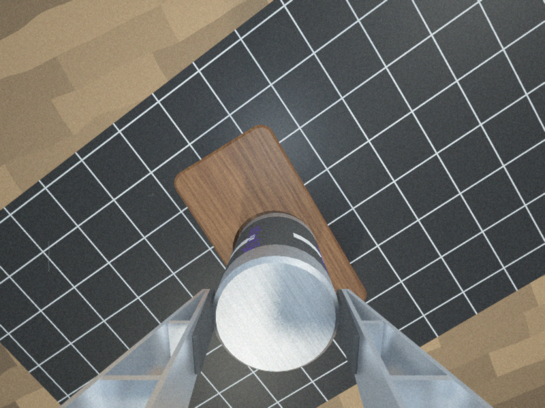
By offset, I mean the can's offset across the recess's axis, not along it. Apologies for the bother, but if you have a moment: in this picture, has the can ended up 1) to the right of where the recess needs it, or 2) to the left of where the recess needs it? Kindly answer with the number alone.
1
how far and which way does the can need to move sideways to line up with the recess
1.7 mm left
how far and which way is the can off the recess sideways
1.7 mm right
